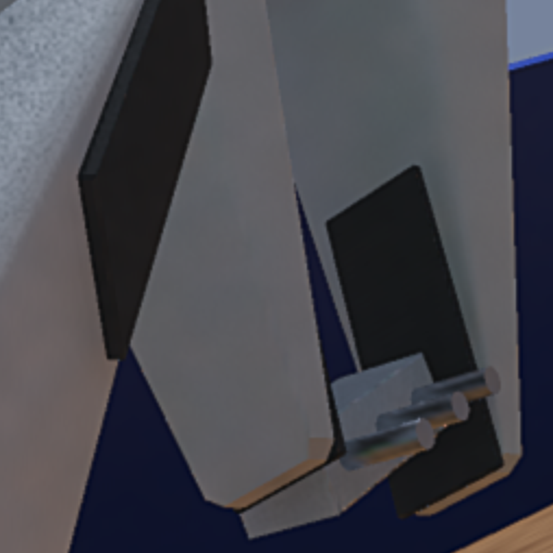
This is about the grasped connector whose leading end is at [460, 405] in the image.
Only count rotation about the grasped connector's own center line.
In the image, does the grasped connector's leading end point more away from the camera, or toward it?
toward
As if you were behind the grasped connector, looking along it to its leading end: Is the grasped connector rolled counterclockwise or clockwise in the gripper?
clockwise
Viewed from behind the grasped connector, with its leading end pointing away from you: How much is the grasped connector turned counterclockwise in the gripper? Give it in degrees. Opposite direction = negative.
-26
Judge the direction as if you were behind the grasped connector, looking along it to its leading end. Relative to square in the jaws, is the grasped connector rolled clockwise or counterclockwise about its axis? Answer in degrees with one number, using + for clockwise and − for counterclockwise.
26
